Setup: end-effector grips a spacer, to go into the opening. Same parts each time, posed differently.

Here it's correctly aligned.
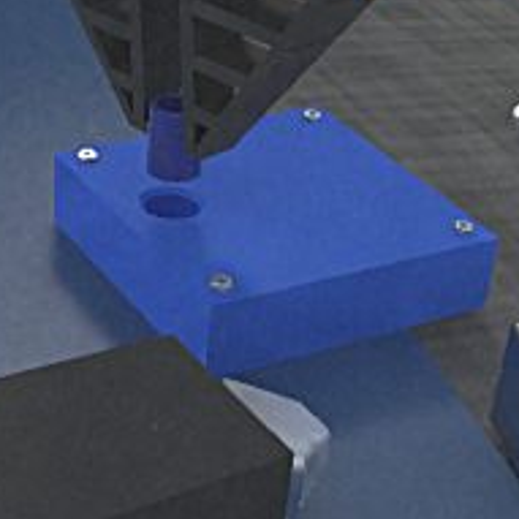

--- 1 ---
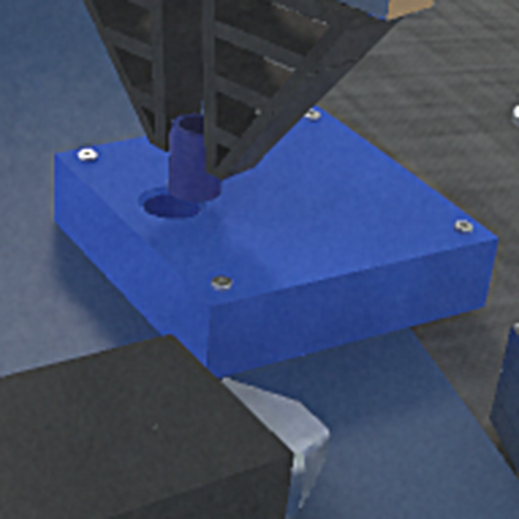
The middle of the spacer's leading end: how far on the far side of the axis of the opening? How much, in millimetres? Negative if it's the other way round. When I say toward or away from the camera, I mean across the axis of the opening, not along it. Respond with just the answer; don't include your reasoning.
-0.1
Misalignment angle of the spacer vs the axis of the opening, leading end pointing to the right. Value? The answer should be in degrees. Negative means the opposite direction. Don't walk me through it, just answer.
0
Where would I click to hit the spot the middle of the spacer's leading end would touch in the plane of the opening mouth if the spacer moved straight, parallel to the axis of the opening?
(193, 204)

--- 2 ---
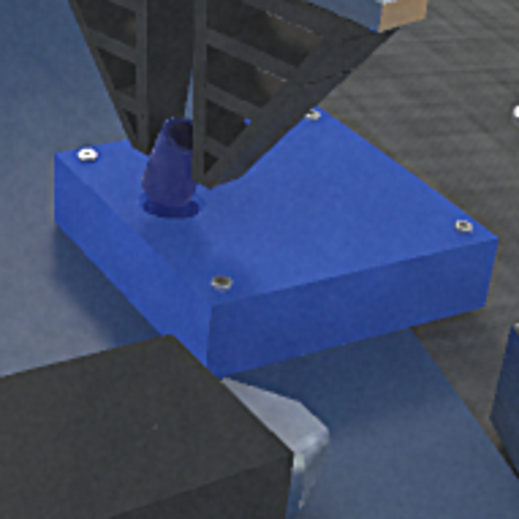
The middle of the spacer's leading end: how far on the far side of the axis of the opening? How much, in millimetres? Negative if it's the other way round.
-1.2
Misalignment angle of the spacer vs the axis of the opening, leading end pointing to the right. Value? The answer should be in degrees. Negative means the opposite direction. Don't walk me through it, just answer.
-15
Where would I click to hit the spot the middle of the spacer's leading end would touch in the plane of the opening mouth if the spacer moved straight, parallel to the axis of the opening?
(166, 204)

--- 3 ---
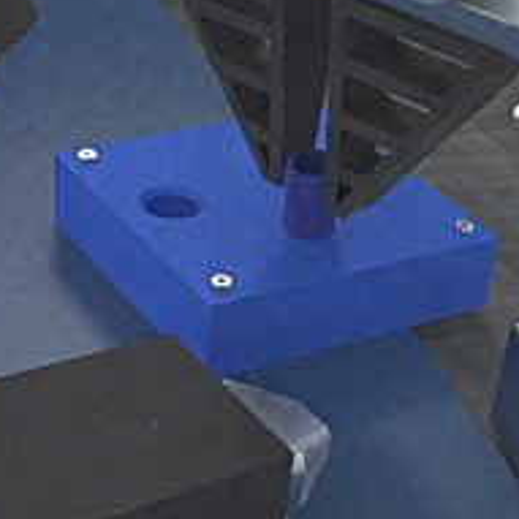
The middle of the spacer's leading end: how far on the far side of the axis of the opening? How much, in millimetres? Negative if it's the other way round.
-7.6
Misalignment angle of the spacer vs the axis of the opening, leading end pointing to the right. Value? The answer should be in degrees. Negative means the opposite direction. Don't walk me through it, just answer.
4
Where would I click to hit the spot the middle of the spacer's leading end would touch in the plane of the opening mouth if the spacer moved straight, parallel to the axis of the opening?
(309, 233)

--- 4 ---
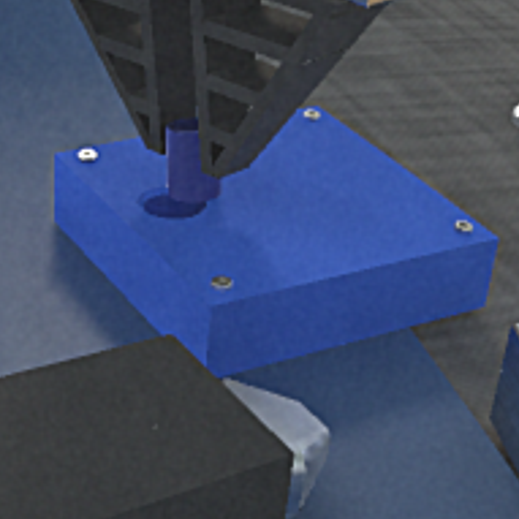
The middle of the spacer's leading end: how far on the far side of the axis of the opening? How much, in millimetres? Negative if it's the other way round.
3.2
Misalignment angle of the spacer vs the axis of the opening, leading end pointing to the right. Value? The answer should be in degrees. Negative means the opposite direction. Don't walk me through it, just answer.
5
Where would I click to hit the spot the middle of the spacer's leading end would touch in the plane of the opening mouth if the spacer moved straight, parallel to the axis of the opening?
(194, 196)

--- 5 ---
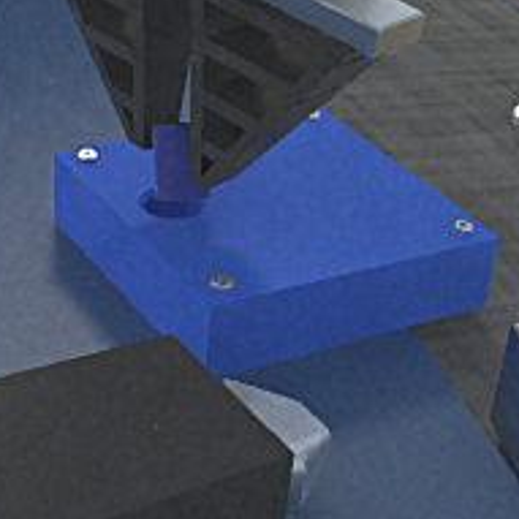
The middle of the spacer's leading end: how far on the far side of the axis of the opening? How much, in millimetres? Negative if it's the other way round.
-4.0
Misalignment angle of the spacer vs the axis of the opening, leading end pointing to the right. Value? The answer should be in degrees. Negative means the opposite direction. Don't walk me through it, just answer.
7
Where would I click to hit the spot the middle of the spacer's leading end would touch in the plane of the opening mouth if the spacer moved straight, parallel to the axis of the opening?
(182, 212)

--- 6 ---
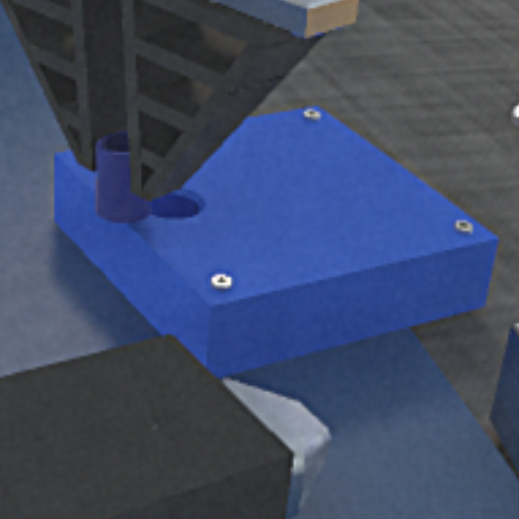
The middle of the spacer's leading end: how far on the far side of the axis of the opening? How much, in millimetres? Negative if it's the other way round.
-9.4
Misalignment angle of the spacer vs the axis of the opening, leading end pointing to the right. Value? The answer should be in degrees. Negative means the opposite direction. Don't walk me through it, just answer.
0
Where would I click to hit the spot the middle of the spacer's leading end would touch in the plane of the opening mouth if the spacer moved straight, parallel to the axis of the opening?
(122, 221)

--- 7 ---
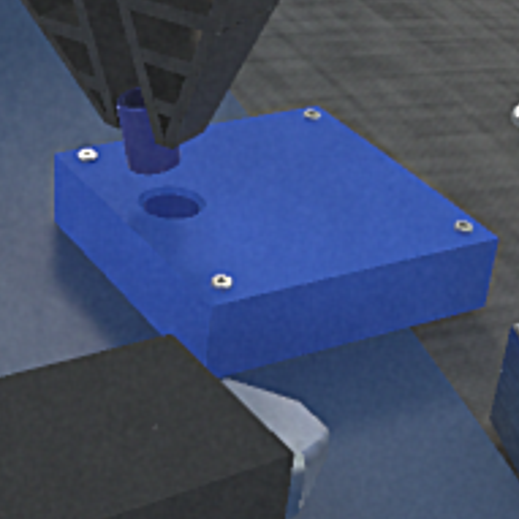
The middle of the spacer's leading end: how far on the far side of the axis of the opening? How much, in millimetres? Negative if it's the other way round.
2.2
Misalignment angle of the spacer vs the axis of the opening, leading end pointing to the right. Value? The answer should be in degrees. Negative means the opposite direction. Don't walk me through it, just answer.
11
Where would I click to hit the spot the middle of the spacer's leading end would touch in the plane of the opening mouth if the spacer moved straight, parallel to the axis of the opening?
(152, 196)
